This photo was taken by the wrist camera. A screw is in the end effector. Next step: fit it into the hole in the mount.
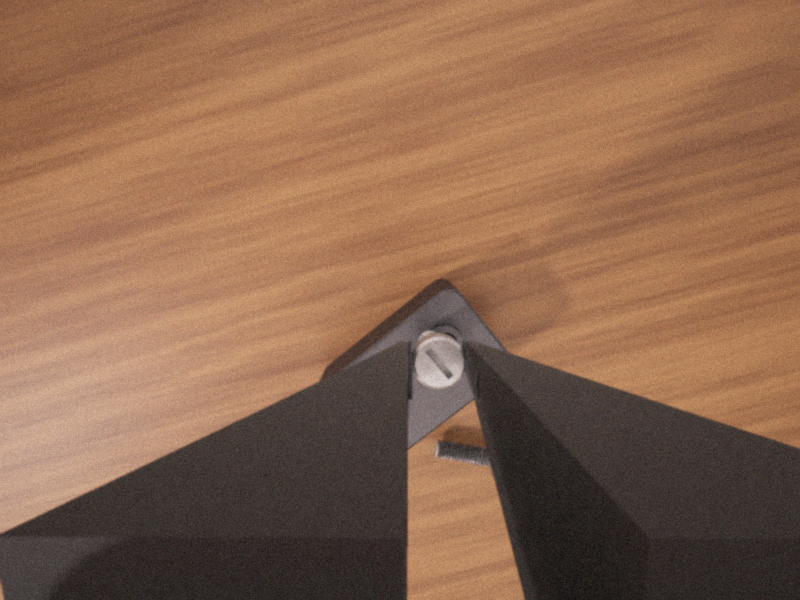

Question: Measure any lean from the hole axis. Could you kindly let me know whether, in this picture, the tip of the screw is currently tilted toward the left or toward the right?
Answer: The tip is tilted toward the left.

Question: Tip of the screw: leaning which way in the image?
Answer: Left

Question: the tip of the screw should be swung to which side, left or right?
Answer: right

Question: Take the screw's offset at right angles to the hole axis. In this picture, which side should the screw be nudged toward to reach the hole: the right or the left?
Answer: It should be nudged toward the right.

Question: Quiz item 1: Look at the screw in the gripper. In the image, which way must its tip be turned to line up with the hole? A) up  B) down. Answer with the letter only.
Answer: A

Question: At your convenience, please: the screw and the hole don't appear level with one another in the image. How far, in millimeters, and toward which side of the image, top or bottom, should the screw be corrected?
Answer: Toward the bottom, 1.4 mm

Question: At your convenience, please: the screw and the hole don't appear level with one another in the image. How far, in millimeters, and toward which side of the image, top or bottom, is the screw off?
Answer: Toward the top, 1.4 mm
